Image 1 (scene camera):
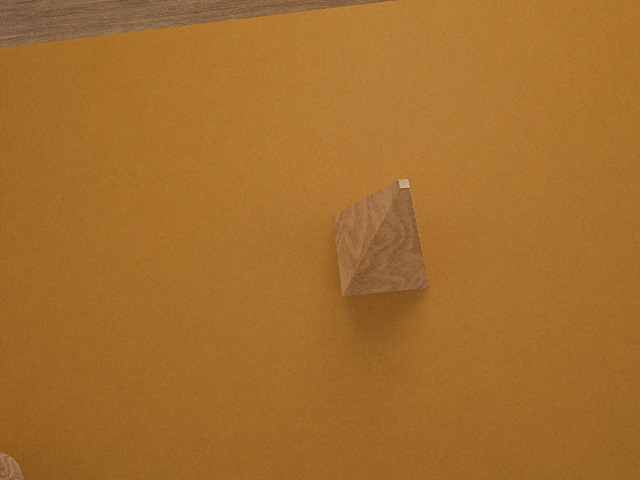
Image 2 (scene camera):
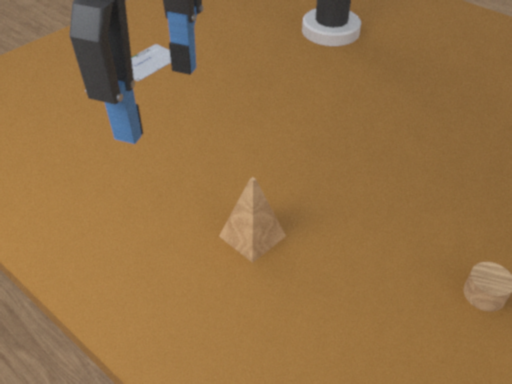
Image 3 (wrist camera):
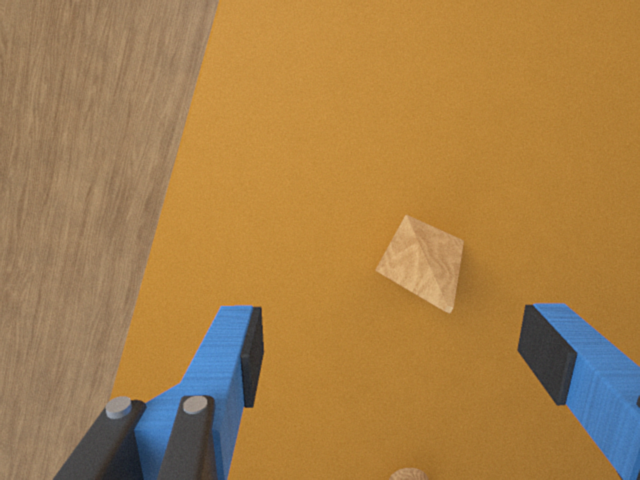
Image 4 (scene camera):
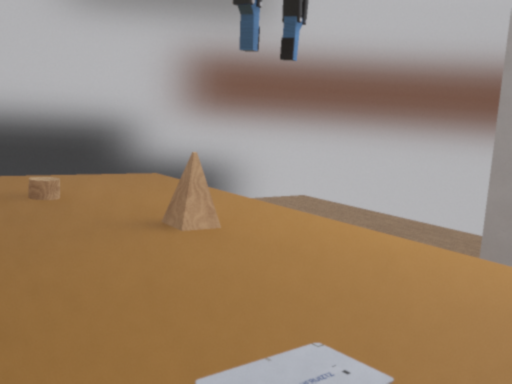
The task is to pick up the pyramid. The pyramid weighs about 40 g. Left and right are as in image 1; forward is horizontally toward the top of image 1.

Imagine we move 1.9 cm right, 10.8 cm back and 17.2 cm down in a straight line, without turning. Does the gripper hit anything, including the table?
Yes.
